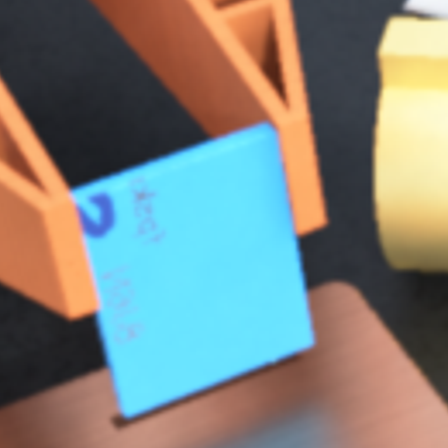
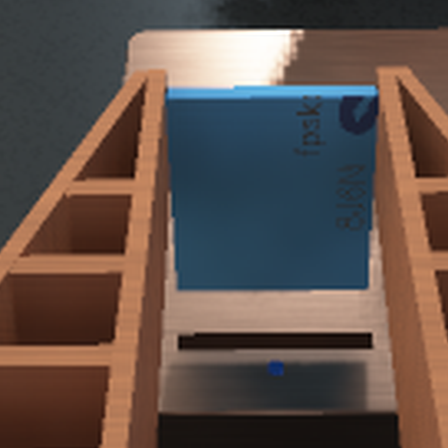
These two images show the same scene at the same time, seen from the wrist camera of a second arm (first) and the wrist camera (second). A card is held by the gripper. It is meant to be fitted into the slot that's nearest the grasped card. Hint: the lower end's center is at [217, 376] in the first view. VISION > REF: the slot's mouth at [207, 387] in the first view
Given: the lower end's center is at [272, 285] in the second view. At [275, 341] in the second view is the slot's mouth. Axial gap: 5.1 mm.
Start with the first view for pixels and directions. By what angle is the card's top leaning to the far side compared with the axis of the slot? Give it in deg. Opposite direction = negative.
0.0

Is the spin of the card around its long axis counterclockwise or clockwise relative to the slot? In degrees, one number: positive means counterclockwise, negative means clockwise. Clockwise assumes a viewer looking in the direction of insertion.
0.0

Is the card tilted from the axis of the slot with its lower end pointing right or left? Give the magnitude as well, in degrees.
0.0 degrees

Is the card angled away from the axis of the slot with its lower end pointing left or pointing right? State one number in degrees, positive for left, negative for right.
0.0

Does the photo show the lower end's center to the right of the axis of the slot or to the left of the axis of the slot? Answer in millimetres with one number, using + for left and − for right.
-1.4

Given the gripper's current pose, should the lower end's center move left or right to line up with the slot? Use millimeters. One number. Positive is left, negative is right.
+1.4

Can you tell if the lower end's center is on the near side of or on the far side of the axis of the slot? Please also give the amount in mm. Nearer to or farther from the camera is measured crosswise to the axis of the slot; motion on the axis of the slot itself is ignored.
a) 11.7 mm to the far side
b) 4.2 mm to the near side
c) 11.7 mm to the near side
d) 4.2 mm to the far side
b

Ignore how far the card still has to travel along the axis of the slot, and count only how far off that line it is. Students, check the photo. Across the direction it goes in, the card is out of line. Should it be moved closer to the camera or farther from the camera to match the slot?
Farther

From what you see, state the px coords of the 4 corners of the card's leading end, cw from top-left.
[119, 408], [306, 335], [313, 345], [126, 418]

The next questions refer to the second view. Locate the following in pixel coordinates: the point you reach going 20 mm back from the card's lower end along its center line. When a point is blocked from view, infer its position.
[271, 169]

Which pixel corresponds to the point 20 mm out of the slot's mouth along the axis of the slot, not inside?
[275, 227]

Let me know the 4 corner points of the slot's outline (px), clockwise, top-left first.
[178, 333], [371, 332], [373, 348], [177, 350]

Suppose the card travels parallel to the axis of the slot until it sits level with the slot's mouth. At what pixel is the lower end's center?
[272, 312]

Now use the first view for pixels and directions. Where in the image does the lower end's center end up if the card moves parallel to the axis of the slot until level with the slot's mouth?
[224, 407]
